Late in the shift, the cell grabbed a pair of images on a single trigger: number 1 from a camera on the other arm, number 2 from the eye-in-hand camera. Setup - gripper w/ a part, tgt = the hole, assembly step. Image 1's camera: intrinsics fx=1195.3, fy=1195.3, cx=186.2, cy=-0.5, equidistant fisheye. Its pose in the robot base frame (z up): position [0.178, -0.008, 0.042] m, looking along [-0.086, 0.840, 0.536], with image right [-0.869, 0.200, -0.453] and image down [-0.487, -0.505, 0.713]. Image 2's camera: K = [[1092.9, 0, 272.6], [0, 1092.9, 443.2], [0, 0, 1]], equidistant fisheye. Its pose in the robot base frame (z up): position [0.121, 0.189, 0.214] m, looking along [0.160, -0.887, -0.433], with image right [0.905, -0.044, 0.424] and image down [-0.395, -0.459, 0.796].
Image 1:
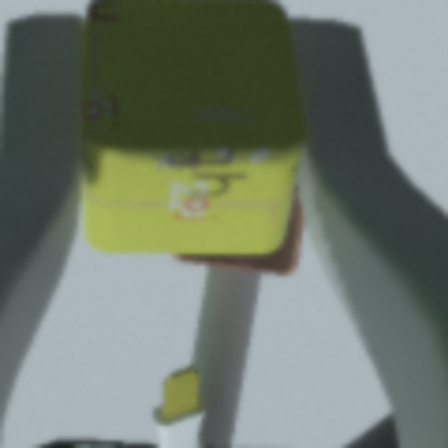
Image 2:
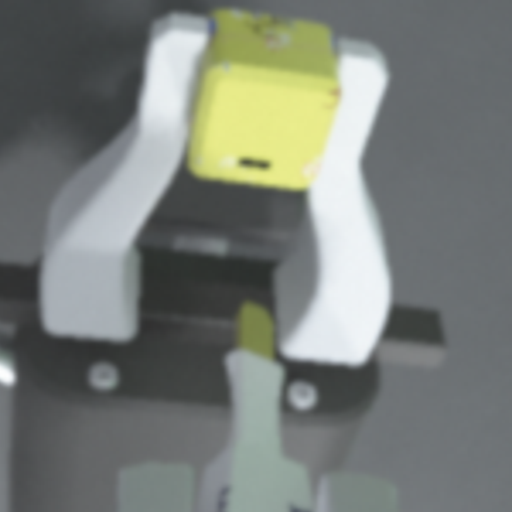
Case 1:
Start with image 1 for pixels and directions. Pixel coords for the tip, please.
(181,372)

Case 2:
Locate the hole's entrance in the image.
(186,225)

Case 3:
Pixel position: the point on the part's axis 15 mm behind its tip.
(178,433)

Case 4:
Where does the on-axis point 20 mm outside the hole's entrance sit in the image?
(174,337)

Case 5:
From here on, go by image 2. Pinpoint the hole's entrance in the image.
(254,163)

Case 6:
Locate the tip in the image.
(255,308)

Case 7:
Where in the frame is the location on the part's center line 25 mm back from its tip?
(255,482)

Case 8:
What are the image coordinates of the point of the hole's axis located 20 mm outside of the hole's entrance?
(261,260)

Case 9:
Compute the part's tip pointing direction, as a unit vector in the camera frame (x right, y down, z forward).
[-0.01, -0.81, 0.59]

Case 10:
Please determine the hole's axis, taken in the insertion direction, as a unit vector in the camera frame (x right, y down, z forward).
[-0.05, -0.79, 0.60]

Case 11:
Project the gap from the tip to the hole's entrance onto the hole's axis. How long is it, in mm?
30.7 mm

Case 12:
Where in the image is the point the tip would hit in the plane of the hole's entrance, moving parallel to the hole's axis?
(246,151)

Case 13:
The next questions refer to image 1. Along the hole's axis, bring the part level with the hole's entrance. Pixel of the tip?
(201,210)

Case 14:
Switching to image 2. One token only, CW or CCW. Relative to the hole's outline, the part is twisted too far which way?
CW

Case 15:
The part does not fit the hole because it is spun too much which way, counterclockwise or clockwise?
clockwise

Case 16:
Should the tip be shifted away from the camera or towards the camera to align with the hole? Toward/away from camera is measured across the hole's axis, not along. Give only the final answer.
away

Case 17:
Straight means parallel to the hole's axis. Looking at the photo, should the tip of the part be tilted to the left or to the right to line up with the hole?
To the left.

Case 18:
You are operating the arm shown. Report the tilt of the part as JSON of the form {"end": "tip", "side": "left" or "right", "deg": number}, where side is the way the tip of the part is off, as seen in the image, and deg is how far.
{"end": "tip", "side": "right", "deg": 3}

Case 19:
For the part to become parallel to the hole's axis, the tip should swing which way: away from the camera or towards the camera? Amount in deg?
away, 1°

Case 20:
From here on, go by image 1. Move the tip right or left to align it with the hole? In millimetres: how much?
left, 1.3 mm

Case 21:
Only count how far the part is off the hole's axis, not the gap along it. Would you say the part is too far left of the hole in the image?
No
